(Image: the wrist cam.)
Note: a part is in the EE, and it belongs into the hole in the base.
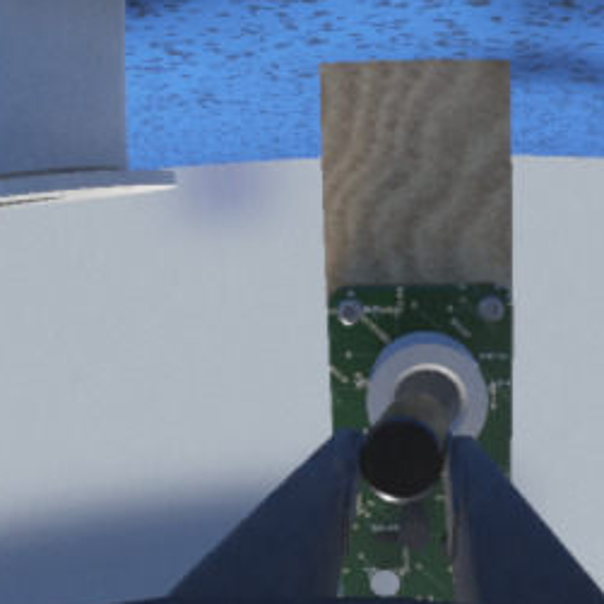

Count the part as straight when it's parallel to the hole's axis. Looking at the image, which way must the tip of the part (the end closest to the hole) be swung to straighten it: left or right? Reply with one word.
left
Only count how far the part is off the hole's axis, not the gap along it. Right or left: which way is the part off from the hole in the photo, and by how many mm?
Left, 2.8 mm
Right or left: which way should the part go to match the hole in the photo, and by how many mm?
Right, 2.8 mm
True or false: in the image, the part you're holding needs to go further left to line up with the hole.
False
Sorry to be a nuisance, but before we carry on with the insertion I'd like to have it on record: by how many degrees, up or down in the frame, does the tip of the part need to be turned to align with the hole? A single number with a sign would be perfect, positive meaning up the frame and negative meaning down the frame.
+7.9°
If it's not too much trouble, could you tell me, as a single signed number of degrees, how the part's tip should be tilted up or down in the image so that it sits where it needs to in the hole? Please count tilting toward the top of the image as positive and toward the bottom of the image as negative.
+7.9°
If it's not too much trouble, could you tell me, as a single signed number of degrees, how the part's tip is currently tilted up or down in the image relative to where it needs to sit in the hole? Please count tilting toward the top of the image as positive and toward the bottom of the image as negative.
-7.9°
